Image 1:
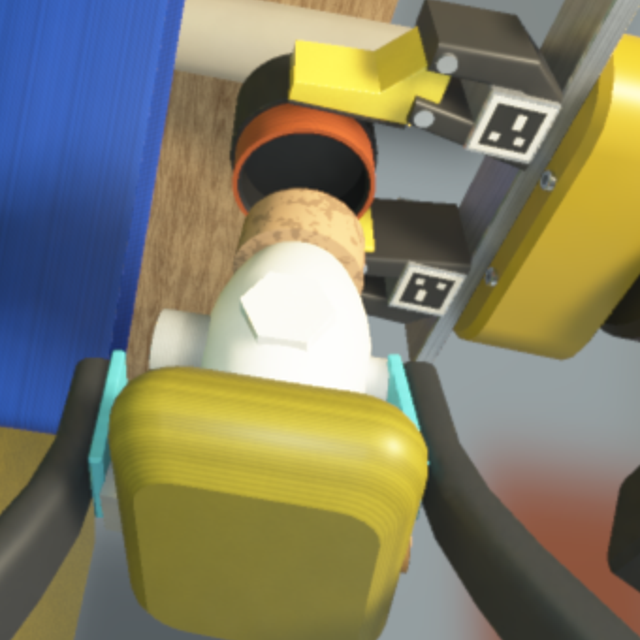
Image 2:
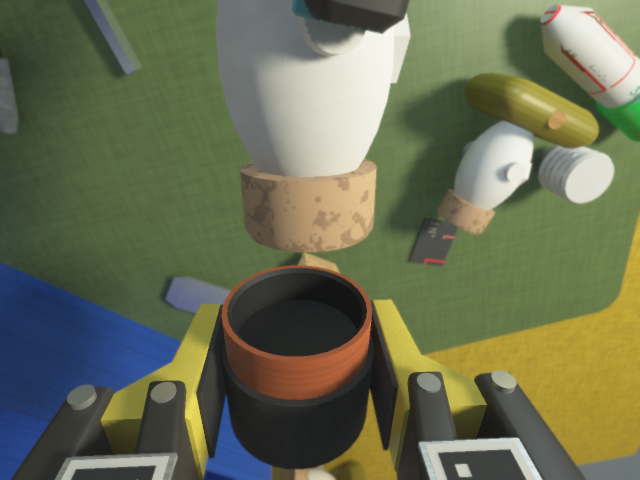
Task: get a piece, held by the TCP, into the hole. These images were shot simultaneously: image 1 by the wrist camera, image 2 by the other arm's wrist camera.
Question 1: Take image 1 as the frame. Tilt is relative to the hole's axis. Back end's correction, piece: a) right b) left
a
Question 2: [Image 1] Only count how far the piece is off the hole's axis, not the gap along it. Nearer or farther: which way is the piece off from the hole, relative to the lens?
Nearer
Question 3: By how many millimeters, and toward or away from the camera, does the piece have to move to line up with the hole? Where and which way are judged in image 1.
2.9 mm away from the camera.
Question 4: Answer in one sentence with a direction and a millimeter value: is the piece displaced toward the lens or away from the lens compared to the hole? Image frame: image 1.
It is displaced 2.9 mm toward the lens.
